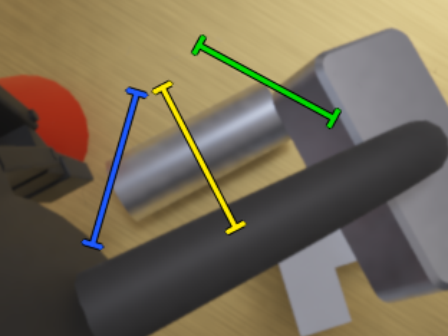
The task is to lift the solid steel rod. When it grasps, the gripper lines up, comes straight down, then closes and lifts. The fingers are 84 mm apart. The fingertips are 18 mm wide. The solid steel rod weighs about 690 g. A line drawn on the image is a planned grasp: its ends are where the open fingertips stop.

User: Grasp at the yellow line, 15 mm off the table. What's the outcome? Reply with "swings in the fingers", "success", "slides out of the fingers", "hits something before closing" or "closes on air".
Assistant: success
